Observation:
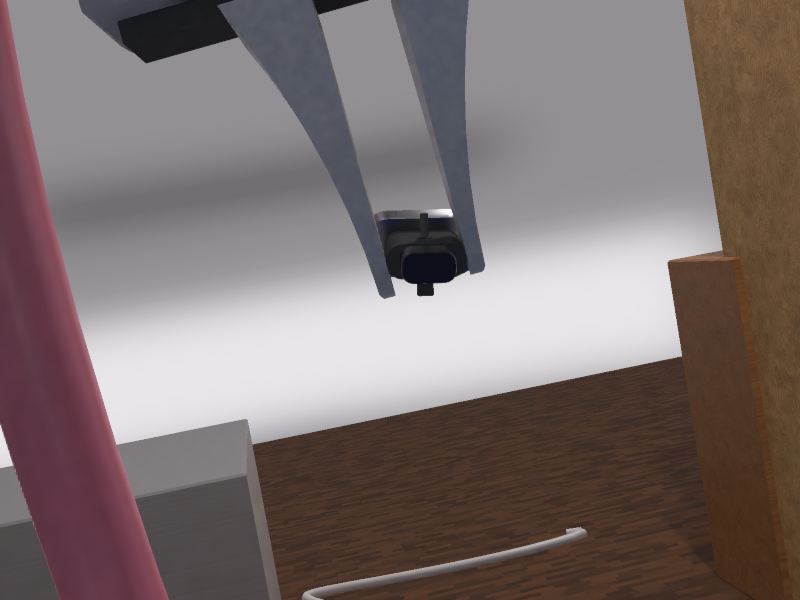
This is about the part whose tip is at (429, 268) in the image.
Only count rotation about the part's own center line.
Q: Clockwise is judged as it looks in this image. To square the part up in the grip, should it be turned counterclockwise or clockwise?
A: counterclockwise
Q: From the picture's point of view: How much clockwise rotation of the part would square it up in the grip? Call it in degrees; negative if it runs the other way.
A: -14
